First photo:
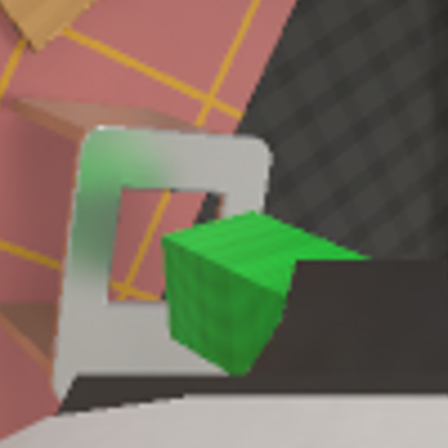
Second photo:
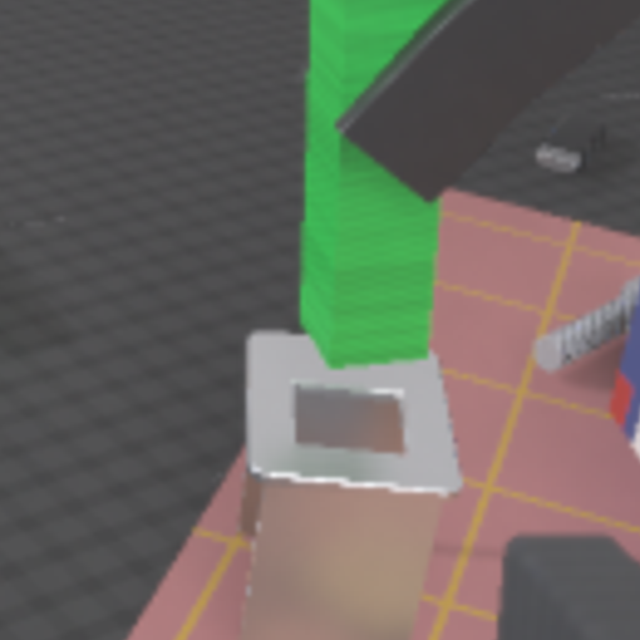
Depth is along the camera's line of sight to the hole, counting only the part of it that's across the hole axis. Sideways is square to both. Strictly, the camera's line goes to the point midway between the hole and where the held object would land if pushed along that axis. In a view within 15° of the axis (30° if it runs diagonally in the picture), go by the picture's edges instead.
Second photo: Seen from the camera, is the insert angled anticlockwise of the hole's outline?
Yes
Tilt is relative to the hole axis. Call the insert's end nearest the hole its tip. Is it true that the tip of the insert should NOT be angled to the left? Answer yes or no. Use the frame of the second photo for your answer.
no
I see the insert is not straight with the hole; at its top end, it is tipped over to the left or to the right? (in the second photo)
It is tipped to the left.
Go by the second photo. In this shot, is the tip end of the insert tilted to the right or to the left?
It's tilted to the right.
